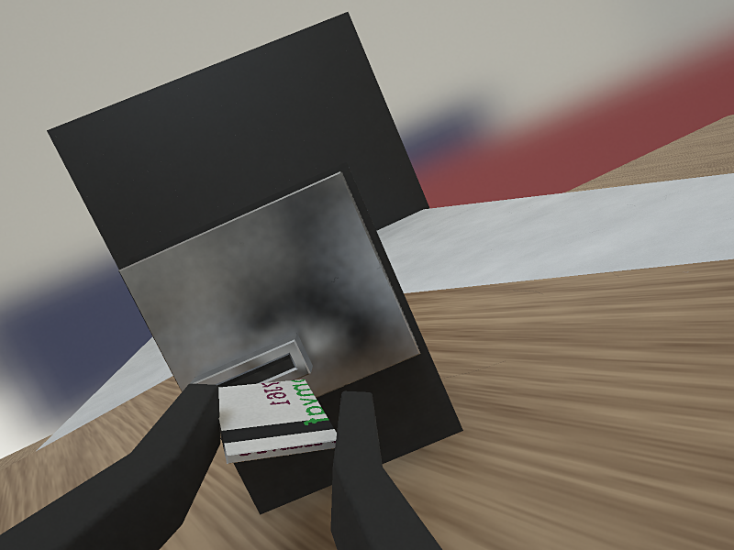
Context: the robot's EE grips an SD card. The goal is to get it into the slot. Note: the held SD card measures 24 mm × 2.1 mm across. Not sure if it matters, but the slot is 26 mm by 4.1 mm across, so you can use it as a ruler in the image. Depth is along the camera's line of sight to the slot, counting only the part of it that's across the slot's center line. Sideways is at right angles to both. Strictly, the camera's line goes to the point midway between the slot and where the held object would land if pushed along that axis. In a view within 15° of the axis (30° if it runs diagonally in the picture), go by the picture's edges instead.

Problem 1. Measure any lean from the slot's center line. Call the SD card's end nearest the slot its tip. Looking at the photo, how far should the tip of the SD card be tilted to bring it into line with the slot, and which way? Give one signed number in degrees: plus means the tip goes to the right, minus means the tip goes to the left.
20°
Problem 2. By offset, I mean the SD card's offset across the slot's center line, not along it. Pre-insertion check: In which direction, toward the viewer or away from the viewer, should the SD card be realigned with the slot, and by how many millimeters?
Away from the viewer, 3.1 mm
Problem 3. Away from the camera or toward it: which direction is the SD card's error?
Toward the camera.
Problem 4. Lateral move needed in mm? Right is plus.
-3.4 mm
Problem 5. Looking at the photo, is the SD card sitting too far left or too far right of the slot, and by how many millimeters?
Too far right, 3.4 mm
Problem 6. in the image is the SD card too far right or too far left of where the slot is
too far right
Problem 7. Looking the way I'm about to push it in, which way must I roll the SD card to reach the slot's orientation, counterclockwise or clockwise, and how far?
Counterclockwise, 26°.
